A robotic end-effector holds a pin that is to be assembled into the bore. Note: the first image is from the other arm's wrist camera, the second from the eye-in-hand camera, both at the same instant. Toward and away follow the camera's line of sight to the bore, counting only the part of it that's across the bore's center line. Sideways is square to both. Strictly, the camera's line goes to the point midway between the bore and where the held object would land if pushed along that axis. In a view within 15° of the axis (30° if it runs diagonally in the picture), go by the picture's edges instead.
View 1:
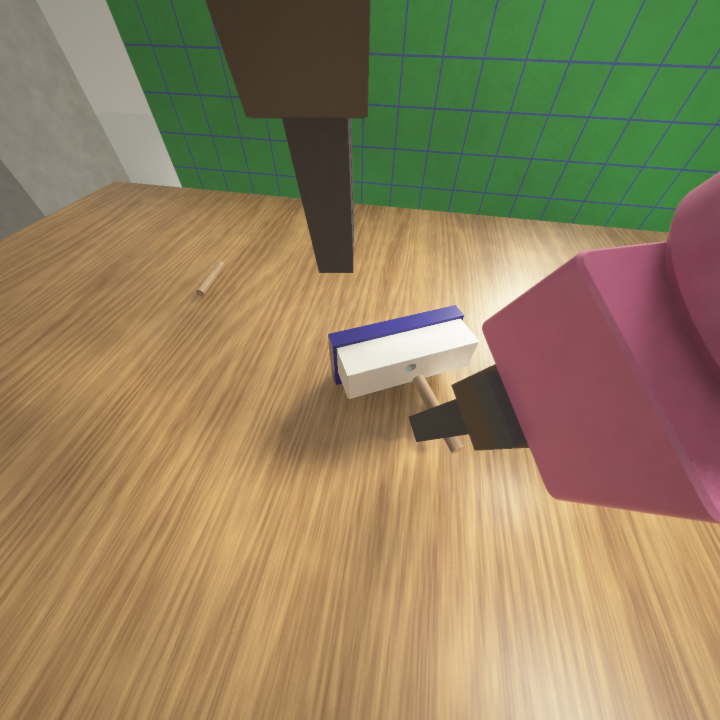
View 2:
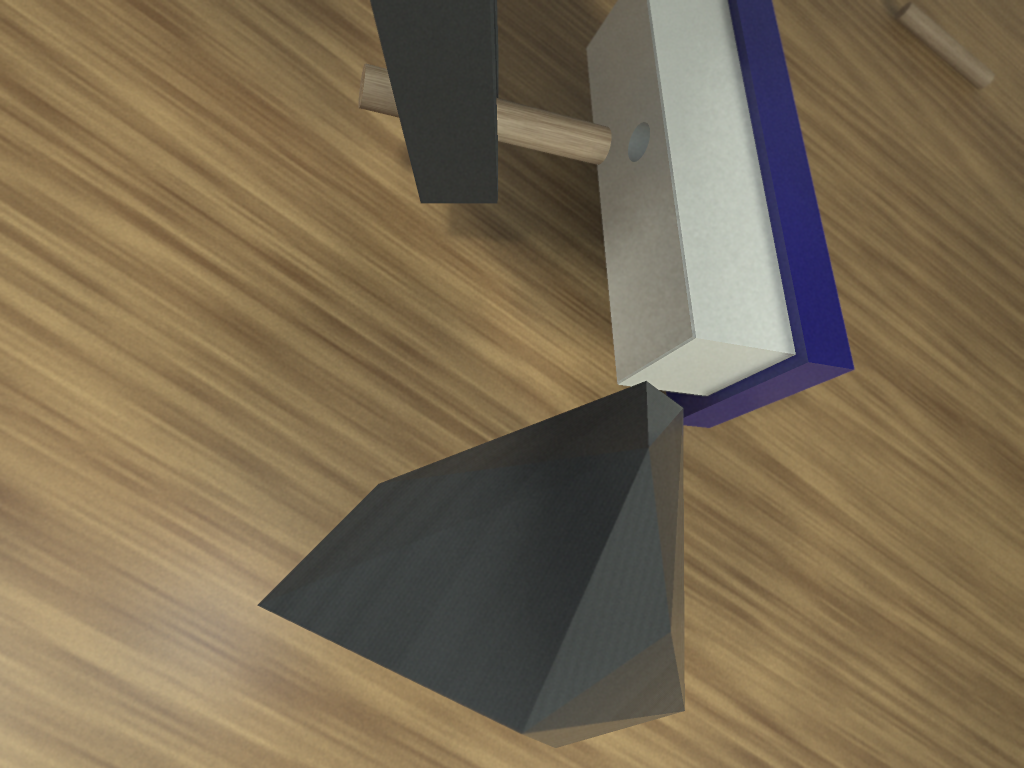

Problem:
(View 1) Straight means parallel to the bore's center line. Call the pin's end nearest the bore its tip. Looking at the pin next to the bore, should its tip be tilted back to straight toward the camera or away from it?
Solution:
Its tip should be tilted back away from the camera.
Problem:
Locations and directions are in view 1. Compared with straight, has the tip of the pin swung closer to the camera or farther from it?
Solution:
closer
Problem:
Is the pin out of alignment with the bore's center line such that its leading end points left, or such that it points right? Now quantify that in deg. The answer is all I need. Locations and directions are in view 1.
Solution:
Right, 1 degree
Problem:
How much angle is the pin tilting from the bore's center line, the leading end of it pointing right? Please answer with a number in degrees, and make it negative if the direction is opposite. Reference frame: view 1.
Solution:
1
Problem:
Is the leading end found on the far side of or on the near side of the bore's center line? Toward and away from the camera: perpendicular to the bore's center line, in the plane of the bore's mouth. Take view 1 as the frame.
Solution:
Far side
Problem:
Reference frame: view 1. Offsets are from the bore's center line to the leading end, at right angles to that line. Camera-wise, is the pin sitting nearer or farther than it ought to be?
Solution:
farther
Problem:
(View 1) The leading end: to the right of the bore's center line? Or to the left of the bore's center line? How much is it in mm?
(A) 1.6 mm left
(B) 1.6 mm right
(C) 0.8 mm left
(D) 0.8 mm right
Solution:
D
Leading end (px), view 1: (417, 378)
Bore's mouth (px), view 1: (410, 368)
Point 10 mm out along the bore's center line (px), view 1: (416, 378)
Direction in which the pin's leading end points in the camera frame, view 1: [-0.33, -0.75, 0.57]
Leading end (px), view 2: (602, 145)
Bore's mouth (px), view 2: (638, 142)
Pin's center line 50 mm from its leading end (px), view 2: (380, 90)
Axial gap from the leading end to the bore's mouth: 8.6 mm
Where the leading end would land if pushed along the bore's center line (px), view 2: (634, 155)
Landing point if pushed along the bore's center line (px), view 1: (412, 369)
